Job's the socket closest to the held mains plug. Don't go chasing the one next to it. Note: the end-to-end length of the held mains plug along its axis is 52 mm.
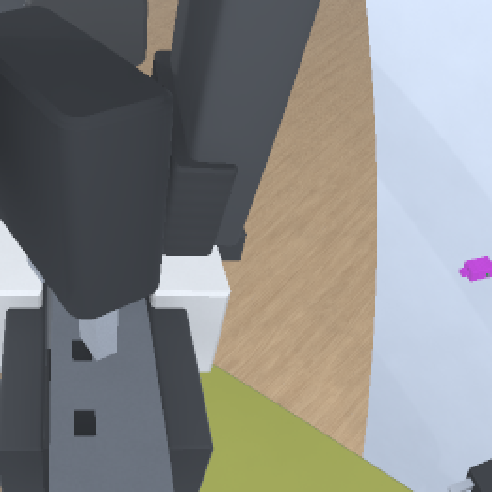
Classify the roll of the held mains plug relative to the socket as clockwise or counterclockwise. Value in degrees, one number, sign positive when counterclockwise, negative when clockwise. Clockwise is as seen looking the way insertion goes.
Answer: 27
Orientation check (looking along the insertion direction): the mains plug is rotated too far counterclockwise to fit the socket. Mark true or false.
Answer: True
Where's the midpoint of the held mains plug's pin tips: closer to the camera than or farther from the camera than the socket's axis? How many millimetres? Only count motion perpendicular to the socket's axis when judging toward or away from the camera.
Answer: 2.8 mm closer
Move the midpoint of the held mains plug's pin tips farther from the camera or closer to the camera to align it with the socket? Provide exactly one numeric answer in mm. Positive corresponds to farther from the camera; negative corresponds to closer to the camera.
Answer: 2.8
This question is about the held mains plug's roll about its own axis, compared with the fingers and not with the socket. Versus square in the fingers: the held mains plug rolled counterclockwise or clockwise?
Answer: counterclockwise
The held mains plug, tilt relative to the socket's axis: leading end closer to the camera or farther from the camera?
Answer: farther
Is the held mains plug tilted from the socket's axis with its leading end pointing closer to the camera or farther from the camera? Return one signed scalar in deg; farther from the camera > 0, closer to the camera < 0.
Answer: 9
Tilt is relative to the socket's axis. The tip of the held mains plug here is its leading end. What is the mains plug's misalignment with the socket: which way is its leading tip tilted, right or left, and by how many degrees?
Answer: Right, 3 degrees
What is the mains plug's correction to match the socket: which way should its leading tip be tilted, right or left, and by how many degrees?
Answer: Left, 3 degrees
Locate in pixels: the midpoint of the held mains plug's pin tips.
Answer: x=69, y=306
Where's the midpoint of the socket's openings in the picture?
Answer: x=83, y=384
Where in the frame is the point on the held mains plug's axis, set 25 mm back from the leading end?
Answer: x=62, y=202
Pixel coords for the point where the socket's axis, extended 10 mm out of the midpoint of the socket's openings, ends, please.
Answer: x=84, y=350
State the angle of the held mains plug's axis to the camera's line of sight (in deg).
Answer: 42
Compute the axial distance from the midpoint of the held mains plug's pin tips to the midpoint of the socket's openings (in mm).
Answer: 23.9
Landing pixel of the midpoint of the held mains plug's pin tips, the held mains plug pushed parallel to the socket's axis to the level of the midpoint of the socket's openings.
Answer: x=68, y=393
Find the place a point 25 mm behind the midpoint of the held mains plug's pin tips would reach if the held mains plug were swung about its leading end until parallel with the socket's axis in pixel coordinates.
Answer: x=70, y=189
